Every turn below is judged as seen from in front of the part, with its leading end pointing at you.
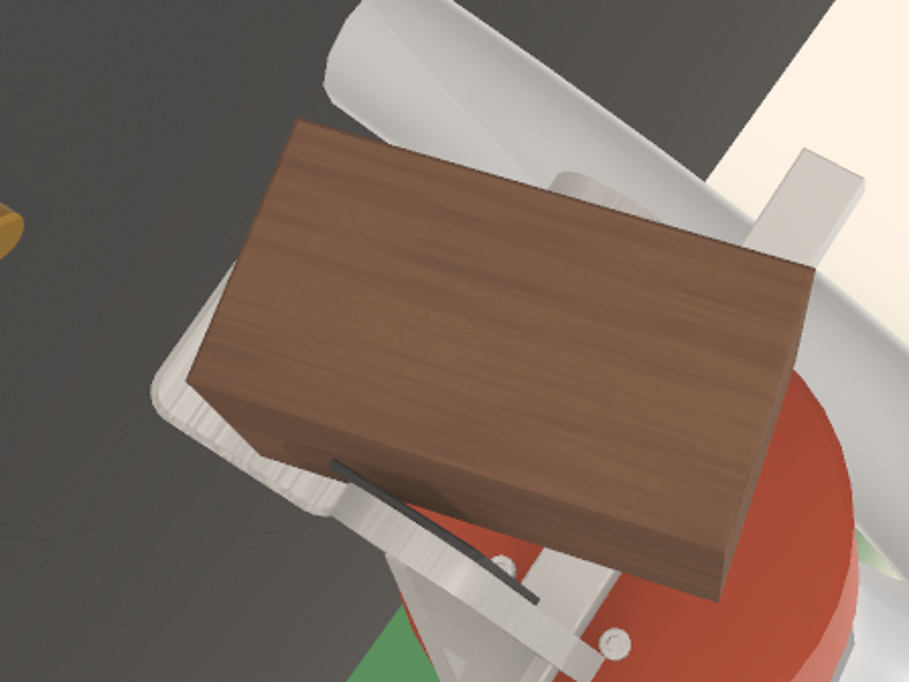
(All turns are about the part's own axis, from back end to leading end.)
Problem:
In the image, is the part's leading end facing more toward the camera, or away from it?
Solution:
toward

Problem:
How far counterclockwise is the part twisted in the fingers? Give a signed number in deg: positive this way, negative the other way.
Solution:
15
